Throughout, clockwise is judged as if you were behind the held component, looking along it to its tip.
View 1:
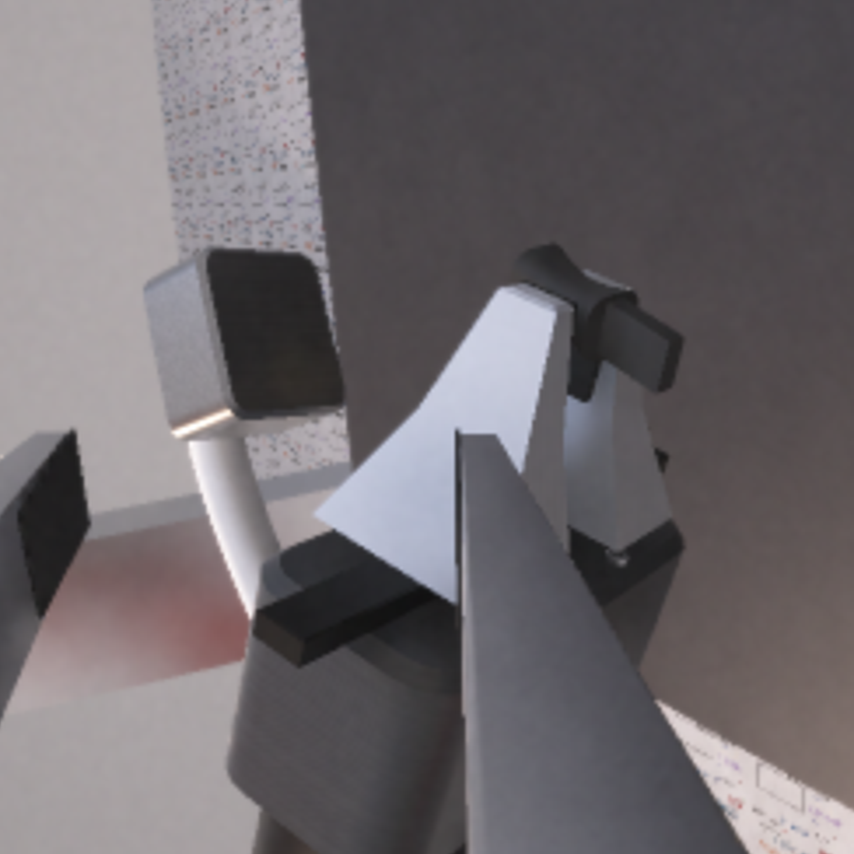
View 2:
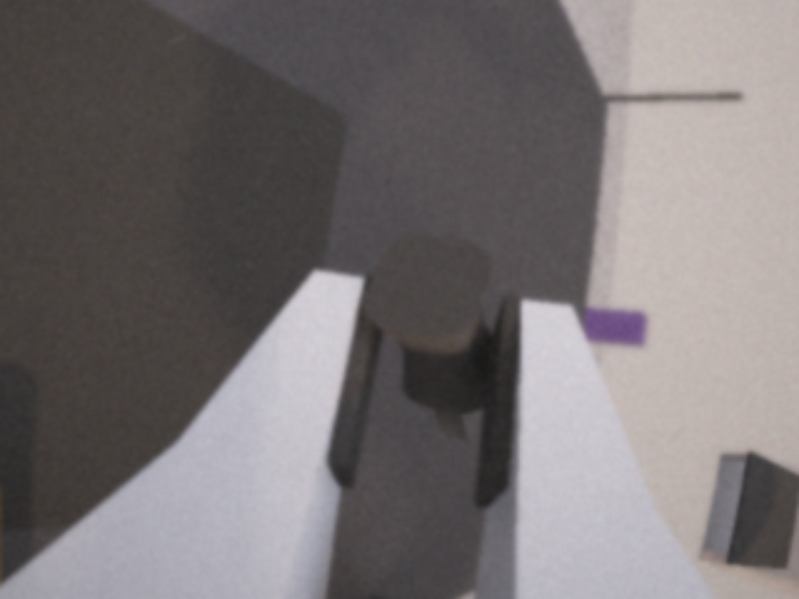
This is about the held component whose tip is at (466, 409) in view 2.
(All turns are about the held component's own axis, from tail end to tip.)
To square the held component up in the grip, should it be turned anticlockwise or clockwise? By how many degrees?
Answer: 11° anticlockwise
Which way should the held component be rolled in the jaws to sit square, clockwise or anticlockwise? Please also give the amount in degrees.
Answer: 11° anticlockwise
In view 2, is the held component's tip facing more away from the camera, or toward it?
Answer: away
